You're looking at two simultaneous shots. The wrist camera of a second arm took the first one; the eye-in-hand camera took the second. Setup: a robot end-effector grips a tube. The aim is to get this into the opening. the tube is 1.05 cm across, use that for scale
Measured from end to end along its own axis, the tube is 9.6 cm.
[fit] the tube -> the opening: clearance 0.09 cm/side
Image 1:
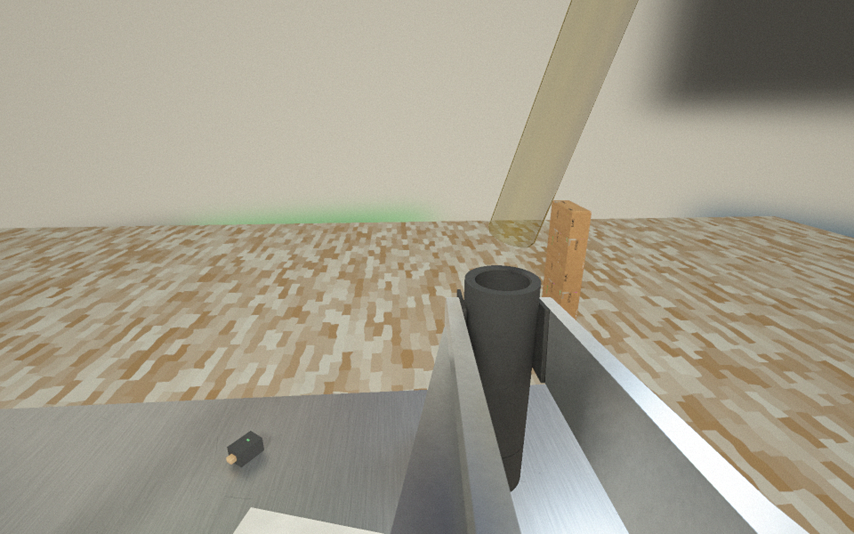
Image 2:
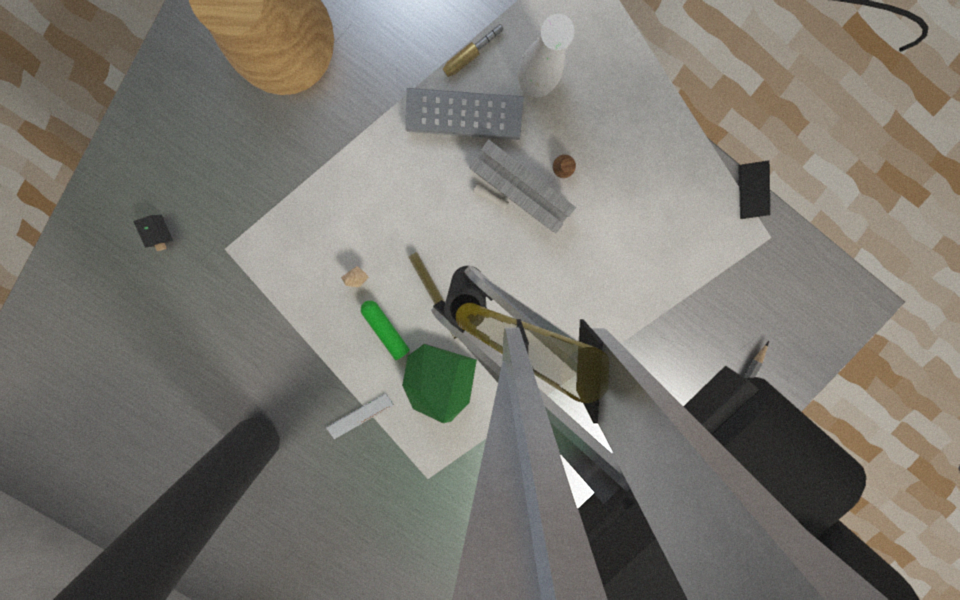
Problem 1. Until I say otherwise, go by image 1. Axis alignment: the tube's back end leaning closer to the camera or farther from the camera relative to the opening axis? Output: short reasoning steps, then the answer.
If it were straight, the tube would be seen about 73° from end-on
It's seen about 72° from end-on
Its back end leans 73 - 72 = 1° closer to the camera, so its tip points farther from the camera
Final answer: Closer
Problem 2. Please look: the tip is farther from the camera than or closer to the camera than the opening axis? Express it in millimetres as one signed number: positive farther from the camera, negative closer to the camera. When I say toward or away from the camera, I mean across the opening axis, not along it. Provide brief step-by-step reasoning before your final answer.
Image 1: tip at [510, 237], opening at [502, 278]
Image 2: tip at [468, 316], opening at [465, 309]
Let g be the gap along the axis, d the offset away from image 1's camera, and s the offset to the right in image 1
s ≈ 1.0 mm
In image 1 it looks 9.0 mm out along the axis: 0.92 g + 0.39 d = 9.0
In image 2 it looks 2.6 mm out along the axis: 0.25 g - 0.71 d - 0.66 s = 2.6
Solving: g = 10.2 mm, d = -1.0 mm
Final answer: -1.0
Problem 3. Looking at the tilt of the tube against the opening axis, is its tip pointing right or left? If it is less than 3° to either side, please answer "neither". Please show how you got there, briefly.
Tip at [510, 237]
30 mm back along its center line: [567, 92]
If it were straight, that would be at [521, 85]
The difference has a component of 46.3 px right
At about 5.52 px/mm, that's 46.3 / 5.52 = 8.4 mm
Its back end leans asin(8.4 / 30) = 16° that way, so its tip points left
Final answer: Left
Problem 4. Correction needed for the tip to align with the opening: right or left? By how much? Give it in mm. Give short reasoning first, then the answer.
Tip at [510, 237], opening at [502, 278]
Gap along the axis ≈ 10.2 mm
Pushed straight in, it lands at [506, 281]
Its miss has a component of 4.6 px right
Scale that way ≈ 4.51 px/mm
Offset = 4.6 / 4.51 = 1.0 mm
Final answer: Left, 1.0 mm
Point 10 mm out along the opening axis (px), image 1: [505, 236]
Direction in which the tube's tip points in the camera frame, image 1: [-0.27, 0.86, 0.43]
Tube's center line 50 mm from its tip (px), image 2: [509, 336]
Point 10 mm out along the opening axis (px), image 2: [465, 315]
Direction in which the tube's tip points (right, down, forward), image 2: [-0.25, -0.08, 0.97]
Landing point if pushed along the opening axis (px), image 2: [469, 309]
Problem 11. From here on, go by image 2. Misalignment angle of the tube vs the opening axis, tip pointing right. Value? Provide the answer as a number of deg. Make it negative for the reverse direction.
-14
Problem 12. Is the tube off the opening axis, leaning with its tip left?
Yes
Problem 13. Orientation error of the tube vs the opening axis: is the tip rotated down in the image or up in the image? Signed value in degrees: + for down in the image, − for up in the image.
+8
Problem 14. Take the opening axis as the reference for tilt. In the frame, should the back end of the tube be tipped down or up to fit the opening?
down
